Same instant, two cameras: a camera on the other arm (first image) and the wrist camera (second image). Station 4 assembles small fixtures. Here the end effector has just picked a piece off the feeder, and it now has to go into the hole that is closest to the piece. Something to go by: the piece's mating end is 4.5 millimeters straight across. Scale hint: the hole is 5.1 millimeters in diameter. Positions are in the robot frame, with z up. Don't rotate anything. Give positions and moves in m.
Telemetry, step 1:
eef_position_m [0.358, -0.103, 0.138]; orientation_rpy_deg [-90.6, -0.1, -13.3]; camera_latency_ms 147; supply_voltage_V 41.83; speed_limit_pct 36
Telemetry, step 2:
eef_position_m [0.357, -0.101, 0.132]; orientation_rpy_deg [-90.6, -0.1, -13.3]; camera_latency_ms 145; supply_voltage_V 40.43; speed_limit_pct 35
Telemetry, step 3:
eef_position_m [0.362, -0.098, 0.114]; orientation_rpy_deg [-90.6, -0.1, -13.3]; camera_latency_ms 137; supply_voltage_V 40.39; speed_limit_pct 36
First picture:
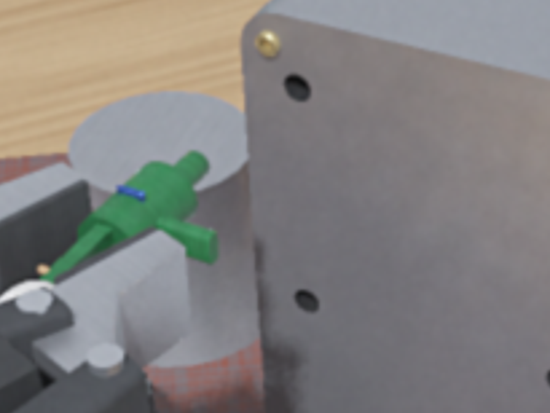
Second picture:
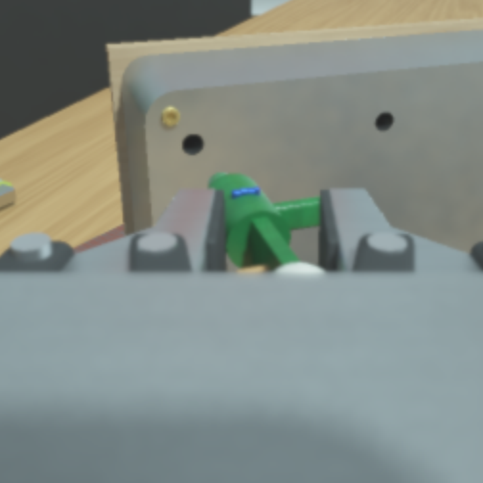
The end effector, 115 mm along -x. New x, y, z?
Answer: [0.247, -0.098, 0.114]

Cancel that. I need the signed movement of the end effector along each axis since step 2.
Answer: [0.005, 0.003, -0.018]
